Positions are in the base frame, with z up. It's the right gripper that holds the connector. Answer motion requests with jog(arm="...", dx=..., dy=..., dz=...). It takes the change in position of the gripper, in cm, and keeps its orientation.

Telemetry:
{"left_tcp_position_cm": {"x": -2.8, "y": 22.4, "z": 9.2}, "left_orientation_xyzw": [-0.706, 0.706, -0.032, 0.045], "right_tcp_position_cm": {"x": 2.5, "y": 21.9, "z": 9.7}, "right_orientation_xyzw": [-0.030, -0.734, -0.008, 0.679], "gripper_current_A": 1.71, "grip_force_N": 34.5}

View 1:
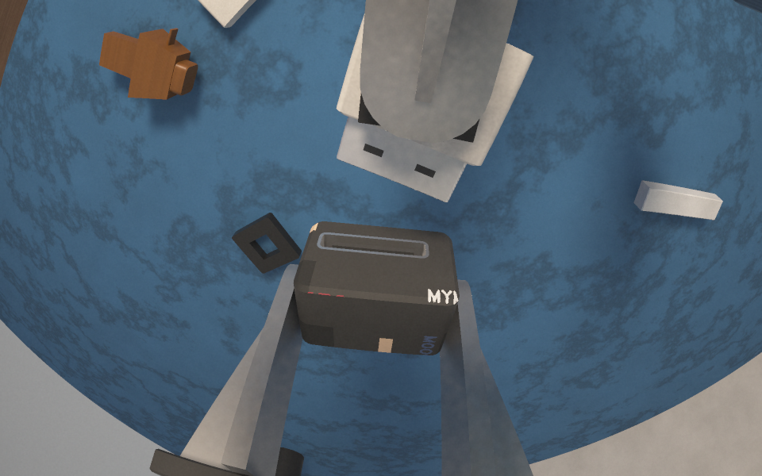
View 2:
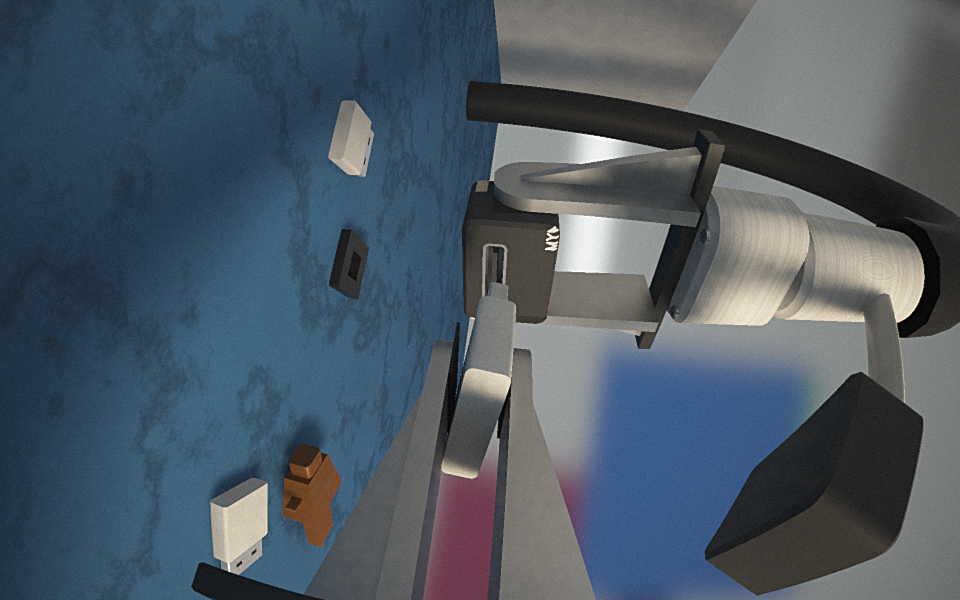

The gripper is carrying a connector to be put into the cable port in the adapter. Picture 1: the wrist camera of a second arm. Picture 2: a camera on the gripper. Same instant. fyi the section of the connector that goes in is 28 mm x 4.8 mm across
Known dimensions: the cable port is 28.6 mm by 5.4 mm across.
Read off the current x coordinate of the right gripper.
2.5
